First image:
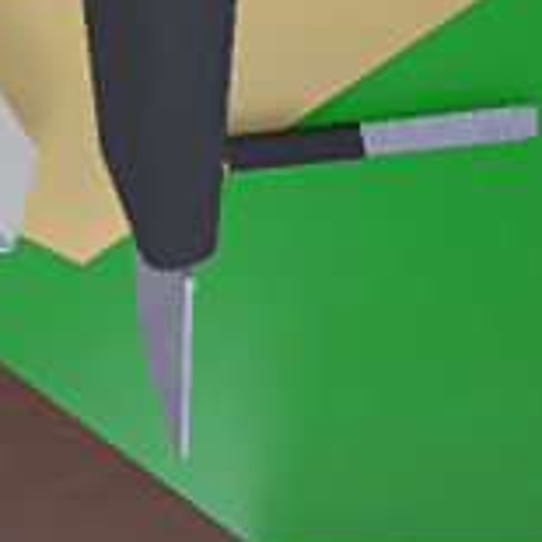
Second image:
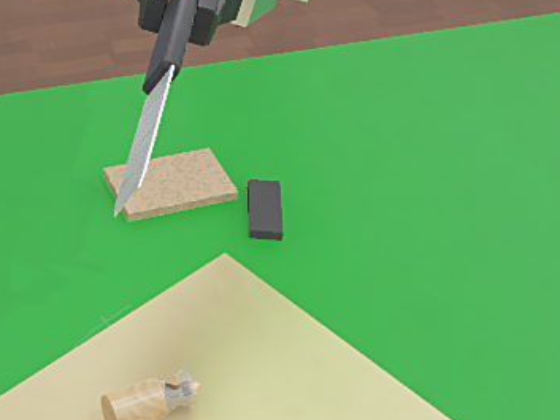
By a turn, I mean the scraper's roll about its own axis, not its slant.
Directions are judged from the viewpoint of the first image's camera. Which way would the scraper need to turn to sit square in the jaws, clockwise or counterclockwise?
clockwise

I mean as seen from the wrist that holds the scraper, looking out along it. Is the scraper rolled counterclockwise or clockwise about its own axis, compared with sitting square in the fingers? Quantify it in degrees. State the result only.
counterclockwise, 17.9°
